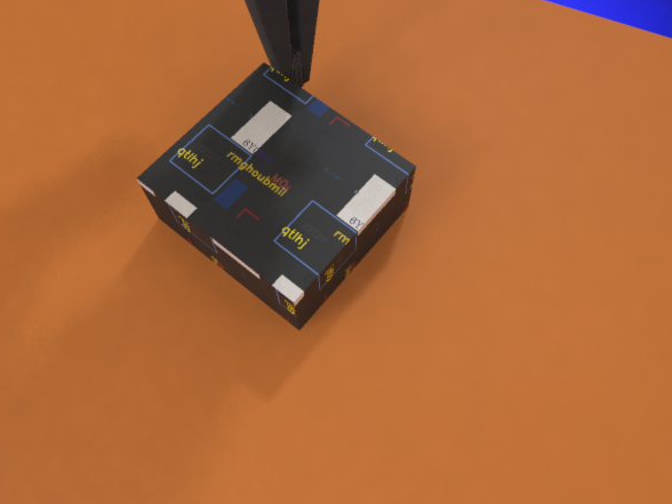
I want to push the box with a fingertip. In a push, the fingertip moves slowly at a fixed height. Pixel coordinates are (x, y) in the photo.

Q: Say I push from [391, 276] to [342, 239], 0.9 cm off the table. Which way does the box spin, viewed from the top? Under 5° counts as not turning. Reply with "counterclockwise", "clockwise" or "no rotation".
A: no rotation
